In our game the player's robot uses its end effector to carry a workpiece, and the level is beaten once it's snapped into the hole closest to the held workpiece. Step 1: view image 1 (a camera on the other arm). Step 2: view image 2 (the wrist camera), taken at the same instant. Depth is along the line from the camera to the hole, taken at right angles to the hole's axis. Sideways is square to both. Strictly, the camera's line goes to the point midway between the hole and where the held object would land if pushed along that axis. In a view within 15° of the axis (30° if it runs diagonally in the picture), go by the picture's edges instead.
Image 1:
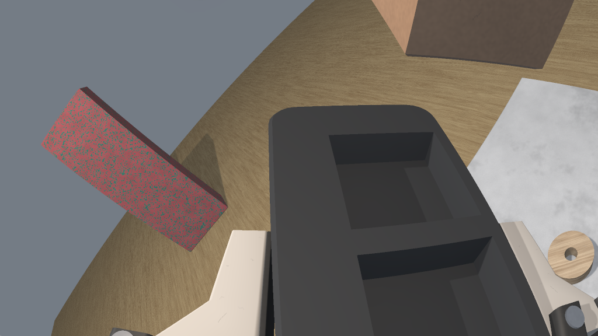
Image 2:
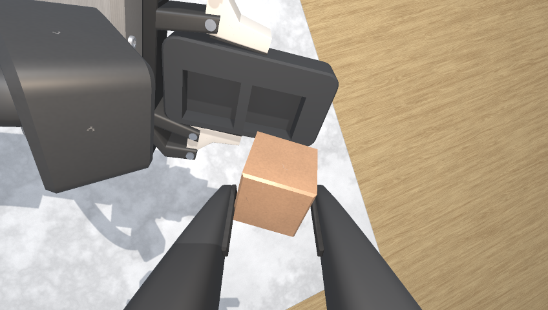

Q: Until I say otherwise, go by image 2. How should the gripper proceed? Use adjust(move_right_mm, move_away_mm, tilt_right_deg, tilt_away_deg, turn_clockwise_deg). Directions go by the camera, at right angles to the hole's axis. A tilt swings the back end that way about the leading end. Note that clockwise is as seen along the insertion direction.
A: adjust(-2.7, -5.2, 9, 2, -1)
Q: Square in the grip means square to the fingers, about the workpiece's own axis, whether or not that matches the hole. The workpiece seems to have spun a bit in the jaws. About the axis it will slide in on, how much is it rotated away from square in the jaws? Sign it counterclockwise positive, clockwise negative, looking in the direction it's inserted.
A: -14°
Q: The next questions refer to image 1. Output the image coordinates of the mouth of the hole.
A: (401, 171)
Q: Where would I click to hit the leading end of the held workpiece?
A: (447, 23)
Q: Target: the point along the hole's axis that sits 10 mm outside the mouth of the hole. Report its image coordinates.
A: (411, 133)
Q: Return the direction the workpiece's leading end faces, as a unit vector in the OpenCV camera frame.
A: [-0.02, 0.62, 0.78]
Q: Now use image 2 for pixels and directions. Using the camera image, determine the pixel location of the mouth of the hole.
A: (273, 115)
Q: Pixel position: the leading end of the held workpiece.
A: (279, 161)
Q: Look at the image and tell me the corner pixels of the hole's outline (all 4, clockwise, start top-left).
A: (252, 85), (306, 97), (290, 140), (243, 131)
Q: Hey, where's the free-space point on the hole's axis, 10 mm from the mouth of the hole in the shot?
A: (273, 125)
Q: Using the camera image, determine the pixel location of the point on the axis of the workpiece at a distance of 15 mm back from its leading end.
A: (274, 185)
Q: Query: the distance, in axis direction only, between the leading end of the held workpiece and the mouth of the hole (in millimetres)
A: 31.1
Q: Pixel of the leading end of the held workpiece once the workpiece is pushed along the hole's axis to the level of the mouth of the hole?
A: (278, 123)
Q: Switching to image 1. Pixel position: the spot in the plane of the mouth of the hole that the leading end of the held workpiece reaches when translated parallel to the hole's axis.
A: (413, 158)
